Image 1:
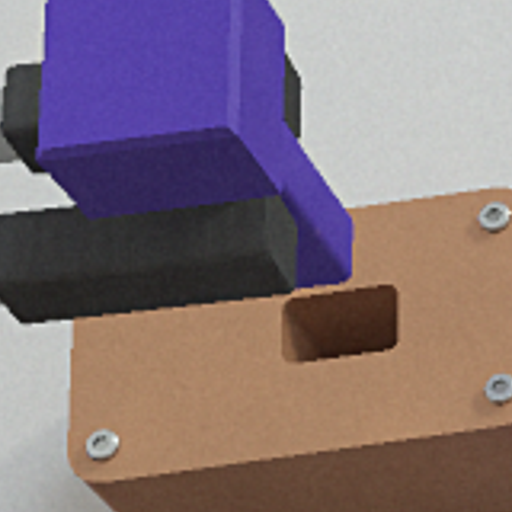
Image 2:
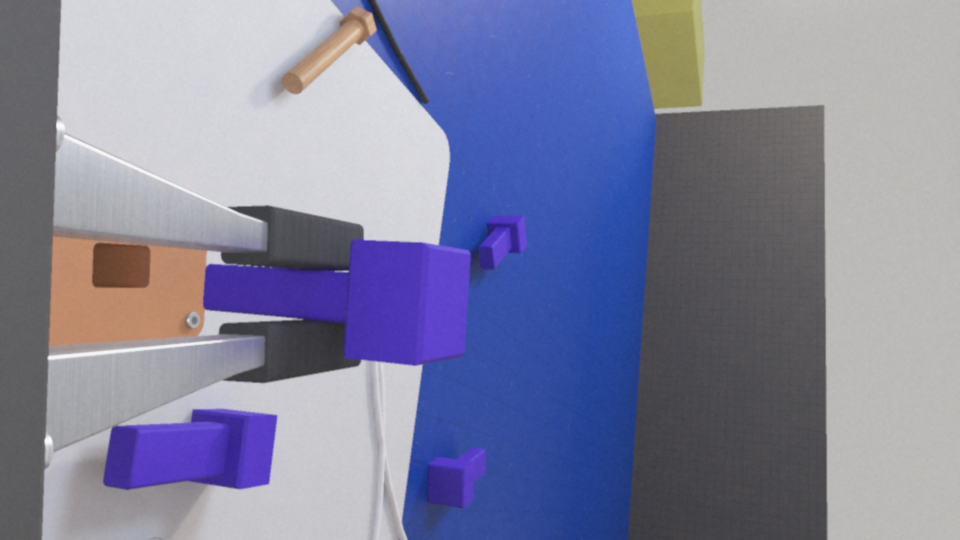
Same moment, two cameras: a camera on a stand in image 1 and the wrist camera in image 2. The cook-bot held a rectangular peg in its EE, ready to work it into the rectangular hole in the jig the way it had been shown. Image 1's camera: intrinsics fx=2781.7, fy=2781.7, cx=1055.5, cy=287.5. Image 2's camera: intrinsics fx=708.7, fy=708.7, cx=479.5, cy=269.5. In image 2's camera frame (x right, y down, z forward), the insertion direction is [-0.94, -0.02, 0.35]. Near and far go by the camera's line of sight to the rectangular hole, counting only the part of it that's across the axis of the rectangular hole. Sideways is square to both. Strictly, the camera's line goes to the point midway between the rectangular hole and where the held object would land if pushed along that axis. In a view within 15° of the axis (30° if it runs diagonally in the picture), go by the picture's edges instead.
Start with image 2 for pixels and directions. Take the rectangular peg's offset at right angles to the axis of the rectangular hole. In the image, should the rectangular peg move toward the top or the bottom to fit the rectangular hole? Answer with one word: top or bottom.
top
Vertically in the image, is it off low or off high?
Low
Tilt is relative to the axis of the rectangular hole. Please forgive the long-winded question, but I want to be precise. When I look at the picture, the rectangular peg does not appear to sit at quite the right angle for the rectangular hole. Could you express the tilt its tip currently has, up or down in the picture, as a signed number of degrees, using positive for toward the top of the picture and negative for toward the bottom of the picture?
+2°
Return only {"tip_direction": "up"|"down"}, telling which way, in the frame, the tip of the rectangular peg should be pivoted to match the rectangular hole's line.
{"tip_direction": "down"}
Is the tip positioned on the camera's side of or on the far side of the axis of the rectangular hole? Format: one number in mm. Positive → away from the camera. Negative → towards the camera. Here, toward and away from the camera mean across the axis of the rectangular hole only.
+2.7
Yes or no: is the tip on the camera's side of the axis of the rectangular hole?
No
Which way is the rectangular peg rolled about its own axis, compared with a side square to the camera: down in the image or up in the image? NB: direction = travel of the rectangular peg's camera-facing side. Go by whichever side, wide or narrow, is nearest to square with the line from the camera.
Down
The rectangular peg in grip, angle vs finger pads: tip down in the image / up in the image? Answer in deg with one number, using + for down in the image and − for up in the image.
-3
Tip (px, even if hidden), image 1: (292, 256)
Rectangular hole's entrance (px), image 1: (340, 323)
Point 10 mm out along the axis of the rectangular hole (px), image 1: (319, 294)
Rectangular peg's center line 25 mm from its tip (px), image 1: (229, 174)
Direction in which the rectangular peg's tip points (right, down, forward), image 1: [0.07, 0.41, 0.91]
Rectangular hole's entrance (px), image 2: (122, 266)
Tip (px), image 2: (228, 287)
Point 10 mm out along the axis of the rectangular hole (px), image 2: (153, 267)
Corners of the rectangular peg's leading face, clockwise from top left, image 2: (205, 265), (252, 268), (249, 307), (202, 308)
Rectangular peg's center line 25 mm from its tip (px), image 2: (318, 294)
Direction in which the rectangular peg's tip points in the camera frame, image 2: [-0.93, -0.05, 0.35]
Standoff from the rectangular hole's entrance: 30.3 mm
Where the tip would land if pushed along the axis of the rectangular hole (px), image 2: (130, 283)
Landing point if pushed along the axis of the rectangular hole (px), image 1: (358, 347)
